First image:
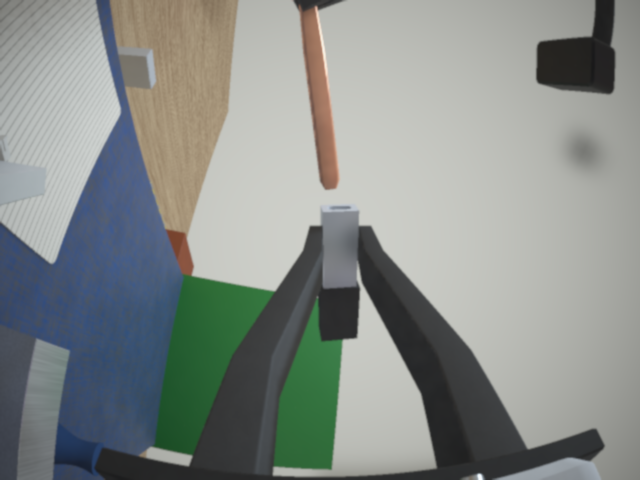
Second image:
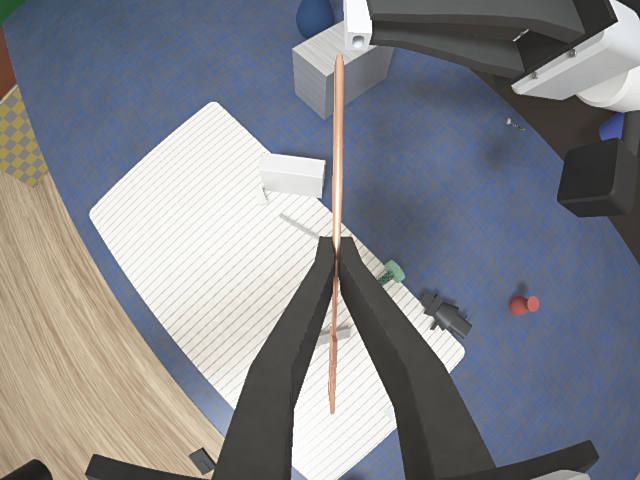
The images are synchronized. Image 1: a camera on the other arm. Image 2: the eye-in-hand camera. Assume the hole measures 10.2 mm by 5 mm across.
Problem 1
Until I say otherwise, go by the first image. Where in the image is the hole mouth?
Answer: (339, 207)
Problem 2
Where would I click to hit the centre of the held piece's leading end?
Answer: (330, 188)
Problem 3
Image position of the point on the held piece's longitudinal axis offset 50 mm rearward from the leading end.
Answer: (316, 74)
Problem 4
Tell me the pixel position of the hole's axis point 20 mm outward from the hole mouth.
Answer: (339, 160)
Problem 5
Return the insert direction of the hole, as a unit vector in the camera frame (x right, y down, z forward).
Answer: [0.01, 0.92, 0.39]
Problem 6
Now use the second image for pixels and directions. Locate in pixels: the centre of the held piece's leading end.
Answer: (339, 55)
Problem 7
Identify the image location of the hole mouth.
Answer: (358, 41)
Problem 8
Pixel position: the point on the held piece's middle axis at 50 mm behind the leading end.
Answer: (337, 170)
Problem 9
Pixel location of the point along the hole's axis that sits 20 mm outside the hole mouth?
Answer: (359, 82)
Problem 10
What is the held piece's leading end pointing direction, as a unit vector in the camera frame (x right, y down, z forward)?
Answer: [0.02, -0.99, -0.14]
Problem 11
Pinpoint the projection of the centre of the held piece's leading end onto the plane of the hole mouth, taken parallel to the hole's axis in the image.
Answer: (338, 43)
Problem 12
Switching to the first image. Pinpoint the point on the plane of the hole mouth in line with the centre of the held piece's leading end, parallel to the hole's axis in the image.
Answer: (330, 202)
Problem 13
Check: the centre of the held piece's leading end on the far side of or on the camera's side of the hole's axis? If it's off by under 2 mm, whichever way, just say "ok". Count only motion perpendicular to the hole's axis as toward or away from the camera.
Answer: Far side
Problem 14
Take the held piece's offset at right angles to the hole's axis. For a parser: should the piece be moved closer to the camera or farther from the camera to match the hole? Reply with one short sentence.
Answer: It should be moved closer to the camera.
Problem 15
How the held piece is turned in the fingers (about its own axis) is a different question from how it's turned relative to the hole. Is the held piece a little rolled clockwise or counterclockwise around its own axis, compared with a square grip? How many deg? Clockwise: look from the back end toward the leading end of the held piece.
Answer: Clockwise, 2 deg
